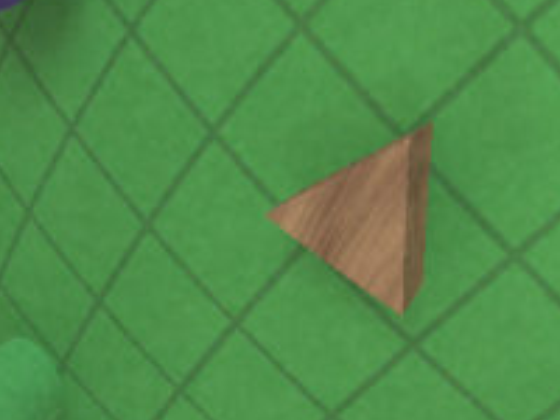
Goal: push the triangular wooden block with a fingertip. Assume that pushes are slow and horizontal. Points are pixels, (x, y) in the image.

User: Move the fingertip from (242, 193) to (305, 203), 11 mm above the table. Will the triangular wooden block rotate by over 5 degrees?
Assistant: No
